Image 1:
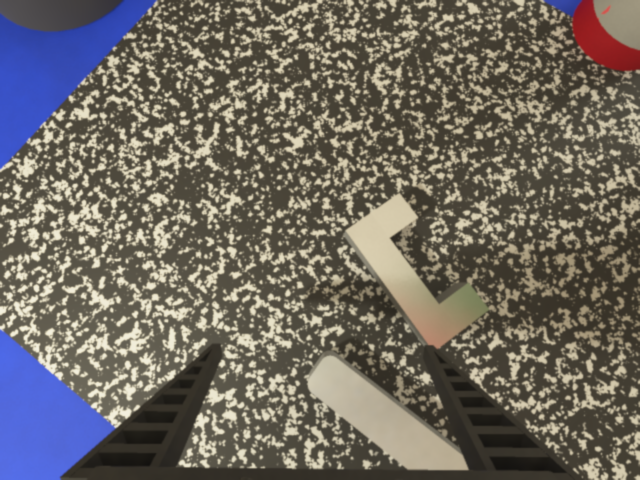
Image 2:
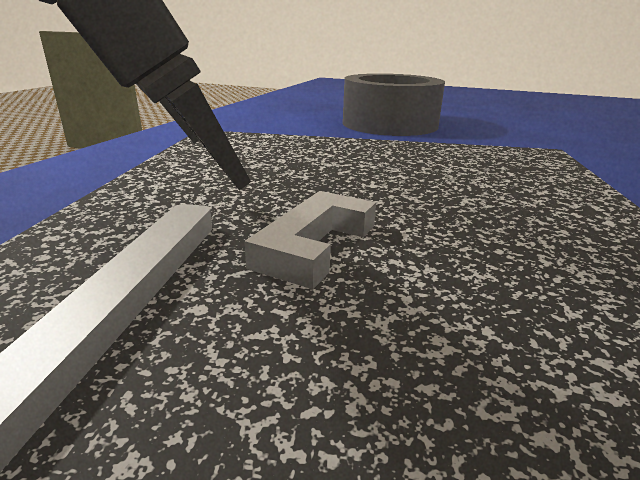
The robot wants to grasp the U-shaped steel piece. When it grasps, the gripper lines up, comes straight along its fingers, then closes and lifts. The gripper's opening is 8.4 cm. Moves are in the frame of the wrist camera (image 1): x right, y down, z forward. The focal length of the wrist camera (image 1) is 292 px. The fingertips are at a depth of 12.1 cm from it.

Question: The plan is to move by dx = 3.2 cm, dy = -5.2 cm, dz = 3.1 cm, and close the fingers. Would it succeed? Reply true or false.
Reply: false
